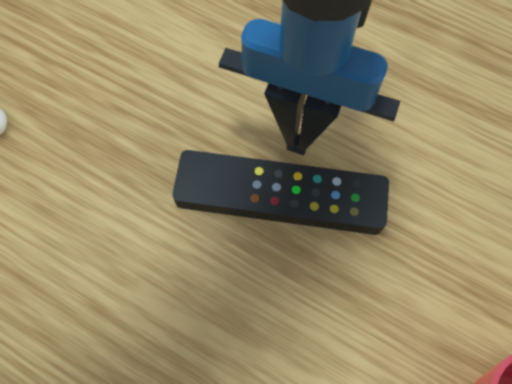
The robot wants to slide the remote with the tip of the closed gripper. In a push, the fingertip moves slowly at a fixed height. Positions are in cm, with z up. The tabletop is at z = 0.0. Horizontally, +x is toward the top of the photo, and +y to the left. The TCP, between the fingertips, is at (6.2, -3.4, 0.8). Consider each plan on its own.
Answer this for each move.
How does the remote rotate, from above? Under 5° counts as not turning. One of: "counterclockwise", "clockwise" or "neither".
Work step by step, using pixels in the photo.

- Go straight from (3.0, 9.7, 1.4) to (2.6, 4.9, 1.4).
Center of mass: (280, 192)
Path: (139, 178) to (197, 183)
Looking along the push, its line passes 0.1 cm right of the center of mass.
That leaves almost no lever to turn it.
Answer: neither

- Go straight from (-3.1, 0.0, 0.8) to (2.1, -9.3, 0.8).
Center of mass: (280, 192)
Path: (256, 253) to (368, 192)
Looking along the push, its line passes 3.5 cm right of the center of mass.
Pushing on the right turns it counterclockwise.
Answer: counterclockwise
